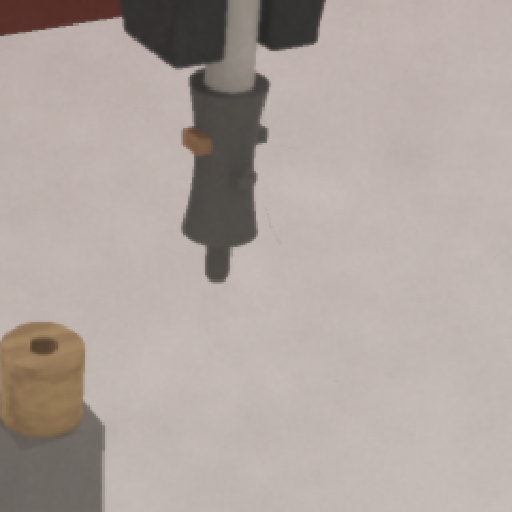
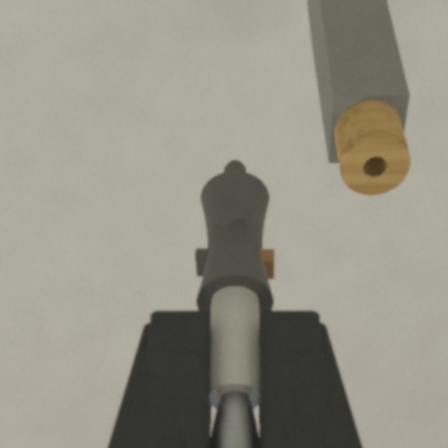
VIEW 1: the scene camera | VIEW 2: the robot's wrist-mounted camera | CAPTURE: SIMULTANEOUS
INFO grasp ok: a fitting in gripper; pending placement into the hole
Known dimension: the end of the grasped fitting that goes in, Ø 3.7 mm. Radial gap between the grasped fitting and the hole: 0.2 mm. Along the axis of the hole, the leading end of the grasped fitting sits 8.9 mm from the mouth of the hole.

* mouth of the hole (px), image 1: [43, 345]
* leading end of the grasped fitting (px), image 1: [216, 278]
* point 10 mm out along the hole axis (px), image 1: [44, 288]
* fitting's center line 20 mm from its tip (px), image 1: [224, 151]
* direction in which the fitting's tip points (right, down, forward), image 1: [-0.06, 0.78, 0.63]
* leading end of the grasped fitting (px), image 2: [235, 166]
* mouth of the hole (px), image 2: [375, 167]
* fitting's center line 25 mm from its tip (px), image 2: [235, 277]
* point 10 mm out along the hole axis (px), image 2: [382, 201]
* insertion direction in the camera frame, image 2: [0.00, -0.75, 0.66]
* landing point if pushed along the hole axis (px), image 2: [235, 137]
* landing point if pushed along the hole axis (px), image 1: [210, 327]

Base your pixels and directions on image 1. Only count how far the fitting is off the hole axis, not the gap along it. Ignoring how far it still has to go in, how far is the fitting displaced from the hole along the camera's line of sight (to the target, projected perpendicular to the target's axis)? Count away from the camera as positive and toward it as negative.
+7.7 mm

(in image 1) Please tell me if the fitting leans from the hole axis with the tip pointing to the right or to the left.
right

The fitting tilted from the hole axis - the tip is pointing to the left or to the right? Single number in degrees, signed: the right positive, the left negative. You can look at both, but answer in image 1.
+2

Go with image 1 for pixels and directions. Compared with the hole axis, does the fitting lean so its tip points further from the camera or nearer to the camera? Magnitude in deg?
nearer, 4°

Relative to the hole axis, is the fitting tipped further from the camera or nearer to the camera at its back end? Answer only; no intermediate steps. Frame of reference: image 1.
further

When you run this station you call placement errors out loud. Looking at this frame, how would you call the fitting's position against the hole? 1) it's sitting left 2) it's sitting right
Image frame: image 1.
2

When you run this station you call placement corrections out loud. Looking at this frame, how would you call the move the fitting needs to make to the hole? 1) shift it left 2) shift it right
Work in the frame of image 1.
1
